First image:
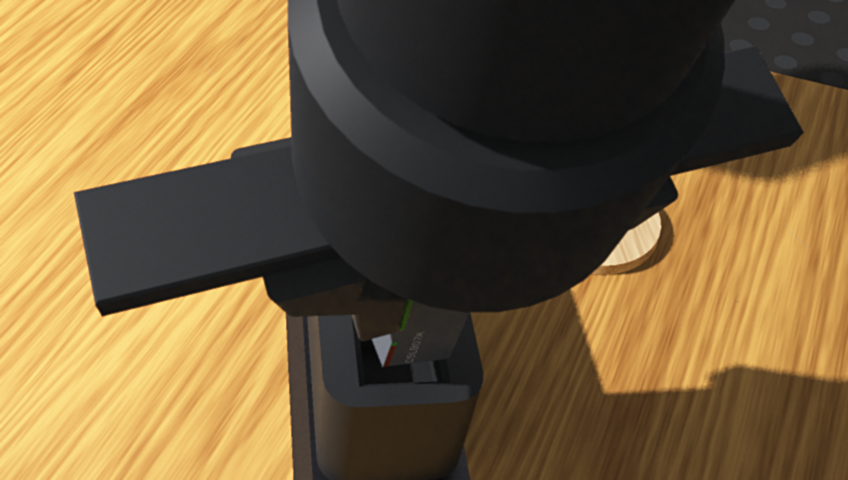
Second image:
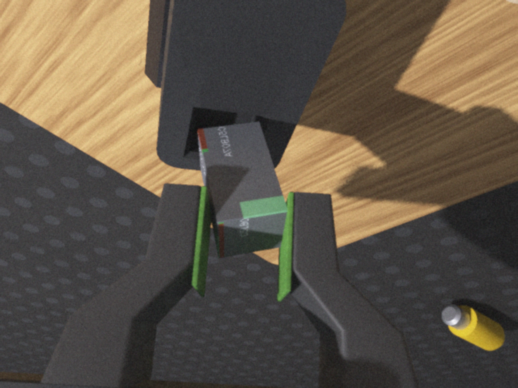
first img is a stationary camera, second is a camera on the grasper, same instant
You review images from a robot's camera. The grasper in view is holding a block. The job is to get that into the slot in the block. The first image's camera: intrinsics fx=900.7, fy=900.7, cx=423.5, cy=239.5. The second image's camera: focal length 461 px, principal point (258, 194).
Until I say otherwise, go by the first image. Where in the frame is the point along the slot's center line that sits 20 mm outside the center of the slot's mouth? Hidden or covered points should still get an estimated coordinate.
(409, 293)
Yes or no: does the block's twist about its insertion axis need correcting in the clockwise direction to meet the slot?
Yes
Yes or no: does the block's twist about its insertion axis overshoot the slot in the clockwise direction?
No
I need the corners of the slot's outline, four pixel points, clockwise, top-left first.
(358, 317), (432, 315), (443, 377), (365, 380)
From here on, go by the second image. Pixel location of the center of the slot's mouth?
(224, 138)
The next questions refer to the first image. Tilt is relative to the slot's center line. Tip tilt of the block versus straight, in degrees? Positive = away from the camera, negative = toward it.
-6°
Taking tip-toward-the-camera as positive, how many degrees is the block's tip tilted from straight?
6 degrees
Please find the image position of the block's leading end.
(404, 335)
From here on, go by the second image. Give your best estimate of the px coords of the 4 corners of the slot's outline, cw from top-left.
(198, 111), (263, 120), (248, 161), (189, 155)
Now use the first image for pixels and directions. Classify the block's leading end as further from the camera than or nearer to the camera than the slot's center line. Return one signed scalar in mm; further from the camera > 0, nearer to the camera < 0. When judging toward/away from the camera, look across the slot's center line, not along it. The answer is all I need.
1.0
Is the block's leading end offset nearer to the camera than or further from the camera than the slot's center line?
further
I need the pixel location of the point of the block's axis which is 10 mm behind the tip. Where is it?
(415, 307)
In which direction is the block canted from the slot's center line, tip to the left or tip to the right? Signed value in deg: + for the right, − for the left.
-7
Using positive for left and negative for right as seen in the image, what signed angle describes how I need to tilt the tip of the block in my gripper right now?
-7°
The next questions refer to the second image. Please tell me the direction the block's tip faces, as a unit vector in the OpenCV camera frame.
[-0.23, -0.78, 0.58]
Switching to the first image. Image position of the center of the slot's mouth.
(399, 346)
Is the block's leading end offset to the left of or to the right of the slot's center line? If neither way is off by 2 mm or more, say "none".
none
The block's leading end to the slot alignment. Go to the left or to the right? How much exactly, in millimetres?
left, 0.6 mm
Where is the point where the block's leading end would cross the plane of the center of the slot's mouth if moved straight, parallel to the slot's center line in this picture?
(402, 344)
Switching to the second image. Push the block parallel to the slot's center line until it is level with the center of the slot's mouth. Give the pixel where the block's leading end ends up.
(228, 137)
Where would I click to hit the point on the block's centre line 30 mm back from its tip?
(251, 234)
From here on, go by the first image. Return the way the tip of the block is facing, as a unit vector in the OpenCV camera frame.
[-0.26, 0.71, 0.65]
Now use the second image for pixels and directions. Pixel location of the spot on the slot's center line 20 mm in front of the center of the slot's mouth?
(226, 195)
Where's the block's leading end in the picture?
(228, 146)
